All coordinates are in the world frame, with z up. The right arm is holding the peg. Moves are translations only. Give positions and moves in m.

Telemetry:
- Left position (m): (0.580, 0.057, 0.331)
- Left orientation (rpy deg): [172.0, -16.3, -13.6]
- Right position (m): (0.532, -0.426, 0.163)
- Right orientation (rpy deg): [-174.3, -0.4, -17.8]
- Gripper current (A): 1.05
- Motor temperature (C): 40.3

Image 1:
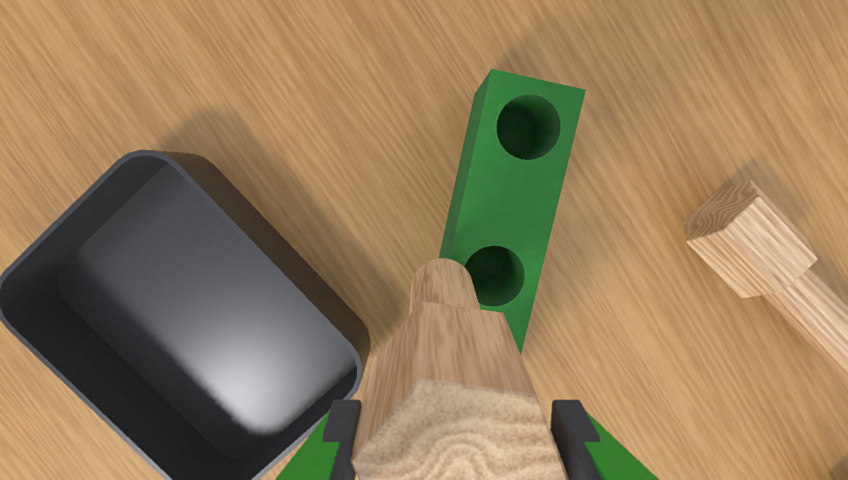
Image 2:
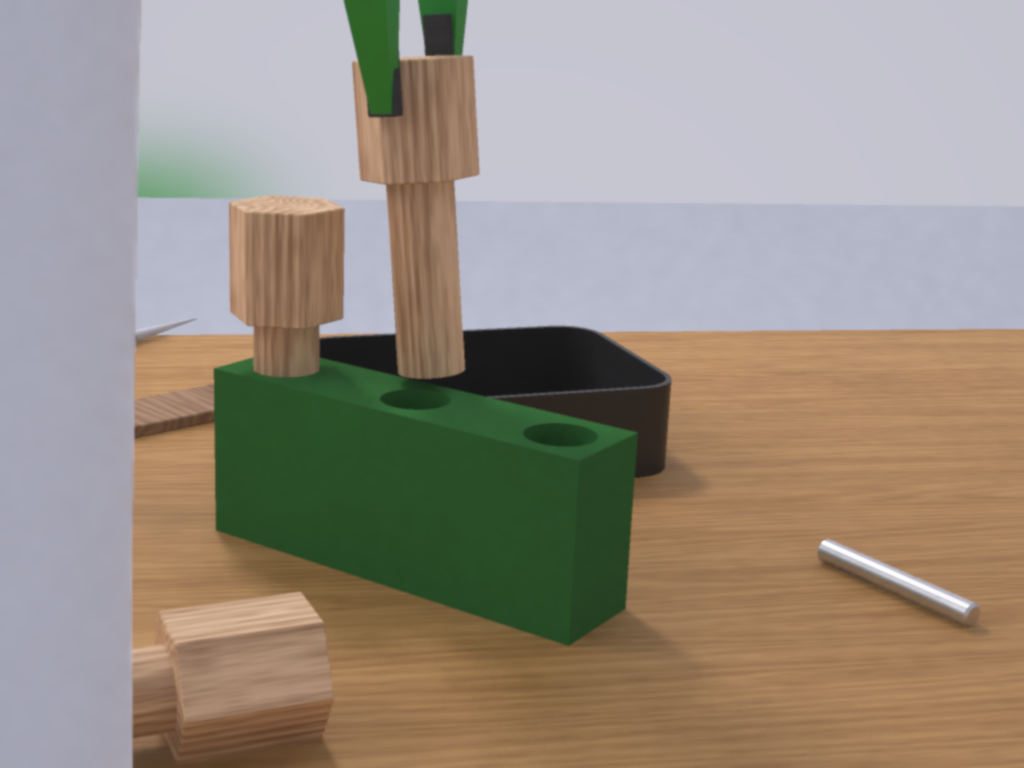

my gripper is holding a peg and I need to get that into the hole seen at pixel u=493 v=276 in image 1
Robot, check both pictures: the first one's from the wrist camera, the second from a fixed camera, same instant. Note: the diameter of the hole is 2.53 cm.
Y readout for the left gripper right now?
0.057 m
